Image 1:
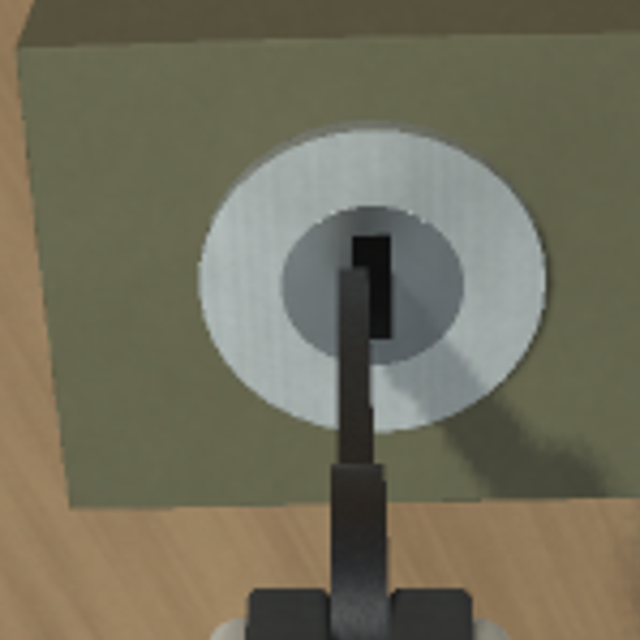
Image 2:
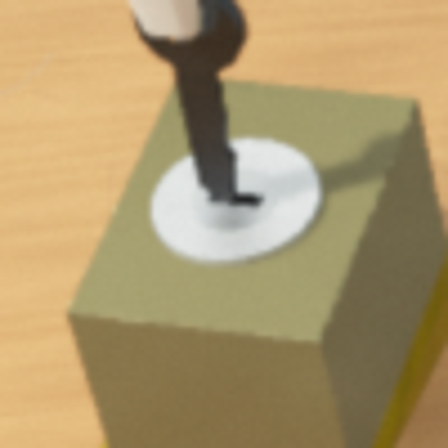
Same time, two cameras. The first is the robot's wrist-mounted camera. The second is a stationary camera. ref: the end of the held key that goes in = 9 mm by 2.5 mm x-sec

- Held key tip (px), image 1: (351, 297)
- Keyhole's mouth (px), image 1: (372, 287)
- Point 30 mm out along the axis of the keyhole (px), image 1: (374, 499)
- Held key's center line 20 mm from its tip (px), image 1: (354, 440)
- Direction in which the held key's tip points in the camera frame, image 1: [-0.03, -0.56, 0.83]
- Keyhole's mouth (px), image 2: (235, 198)
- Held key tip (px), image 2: (228, 196)
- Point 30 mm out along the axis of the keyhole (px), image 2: (202, 70)
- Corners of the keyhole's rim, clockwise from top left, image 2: (211, 189), (265, 195), (259, 208), (205, 202)
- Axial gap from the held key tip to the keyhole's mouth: 2.3 mm
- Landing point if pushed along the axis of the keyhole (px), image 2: (230, 205)
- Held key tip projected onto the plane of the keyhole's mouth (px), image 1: (351, 284)
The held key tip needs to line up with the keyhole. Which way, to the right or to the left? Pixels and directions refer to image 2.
Right
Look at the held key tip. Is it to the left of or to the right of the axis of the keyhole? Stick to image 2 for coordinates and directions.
Left
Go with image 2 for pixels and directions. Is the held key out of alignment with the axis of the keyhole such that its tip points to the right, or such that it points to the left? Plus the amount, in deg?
2° left
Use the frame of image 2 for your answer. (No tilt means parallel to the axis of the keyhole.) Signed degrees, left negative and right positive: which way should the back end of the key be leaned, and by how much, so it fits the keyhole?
-2°
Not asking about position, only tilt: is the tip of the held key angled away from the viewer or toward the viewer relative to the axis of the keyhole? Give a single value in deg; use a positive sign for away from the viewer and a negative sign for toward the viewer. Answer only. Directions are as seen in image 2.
0
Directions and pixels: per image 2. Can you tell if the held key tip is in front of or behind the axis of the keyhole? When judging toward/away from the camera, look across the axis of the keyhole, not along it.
In front
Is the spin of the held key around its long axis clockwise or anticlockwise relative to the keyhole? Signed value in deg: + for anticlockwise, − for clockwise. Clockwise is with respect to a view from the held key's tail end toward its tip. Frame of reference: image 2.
-2
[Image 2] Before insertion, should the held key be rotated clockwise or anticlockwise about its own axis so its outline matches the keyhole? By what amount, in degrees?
2° anticlockwise
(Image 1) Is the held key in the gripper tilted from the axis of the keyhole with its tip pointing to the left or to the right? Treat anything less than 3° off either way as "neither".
neither
